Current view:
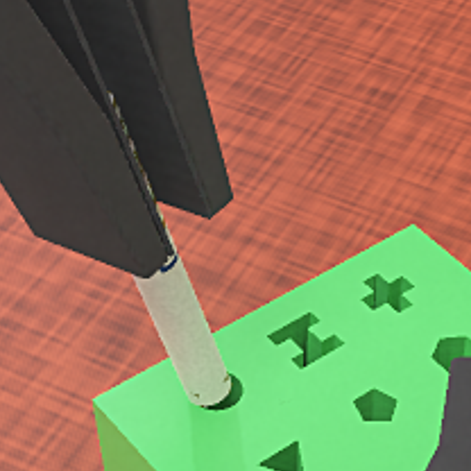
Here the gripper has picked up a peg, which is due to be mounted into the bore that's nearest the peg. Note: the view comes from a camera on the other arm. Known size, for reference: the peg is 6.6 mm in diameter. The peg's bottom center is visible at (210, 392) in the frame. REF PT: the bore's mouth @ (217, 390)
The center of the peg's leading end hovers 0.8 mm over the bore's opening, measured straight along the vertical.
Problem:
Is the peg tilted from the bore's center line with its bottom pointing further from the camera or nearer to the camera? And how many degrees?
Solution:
nearer, 4.6 deg
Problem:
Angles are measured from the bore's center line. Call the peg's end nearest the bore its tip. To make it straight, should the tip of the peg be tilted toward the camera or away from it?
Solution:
The tip should be tilted 4.6° away from the camera.
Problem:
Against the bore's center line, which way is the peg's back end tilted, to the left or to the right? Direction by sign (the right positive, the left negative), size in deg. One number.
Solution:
-14.1
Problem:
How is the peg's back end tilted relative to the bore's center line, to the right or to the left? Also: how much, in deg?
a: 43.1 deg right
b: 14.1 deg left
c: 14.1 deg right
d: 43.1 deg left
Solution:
b
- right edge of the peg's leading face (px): (228, 387)
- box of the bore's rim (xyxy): [191, 371, 243, 410]
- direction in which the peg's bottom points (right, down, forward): [0.19, 0.67, 0.72]
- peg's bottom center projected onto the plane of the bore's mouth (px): (211, 395)
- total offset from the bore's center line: 1.3 mm
